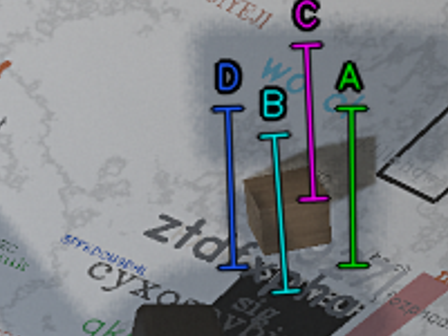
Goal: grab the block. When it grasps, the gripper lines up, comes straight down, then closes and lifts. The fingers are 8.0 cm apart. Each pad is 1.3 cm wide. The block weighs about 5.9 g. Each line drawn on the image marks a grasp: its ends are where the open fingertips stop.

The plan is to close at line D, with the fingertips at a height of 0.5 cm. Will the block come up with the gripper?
No.
